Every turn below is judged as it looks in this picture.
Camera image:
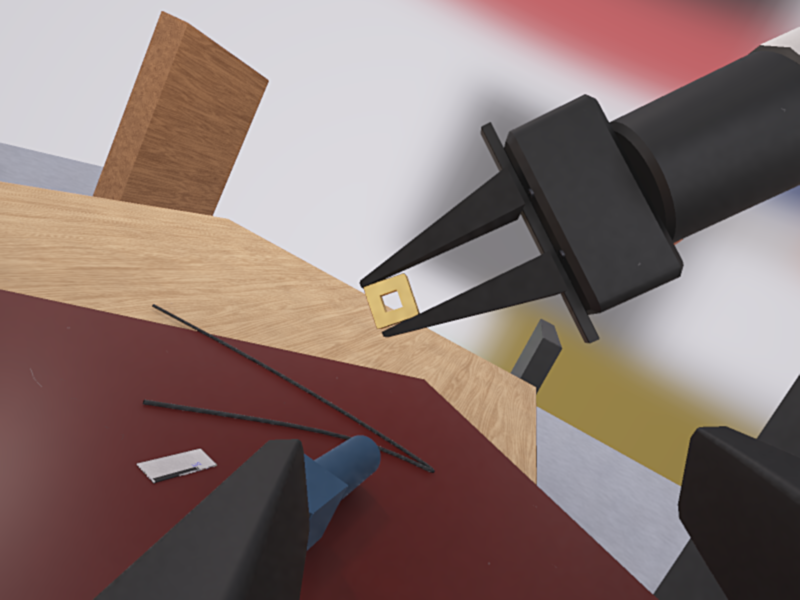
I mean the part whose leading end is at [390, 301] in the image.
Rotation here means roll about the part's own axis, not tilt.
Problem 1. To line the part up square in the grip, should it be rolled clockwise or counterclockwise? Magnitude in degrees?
counterclockwise, 6°
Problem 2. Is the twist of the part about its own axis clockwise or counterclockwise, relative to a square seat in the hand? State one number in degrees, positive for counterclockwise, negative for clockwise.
-6
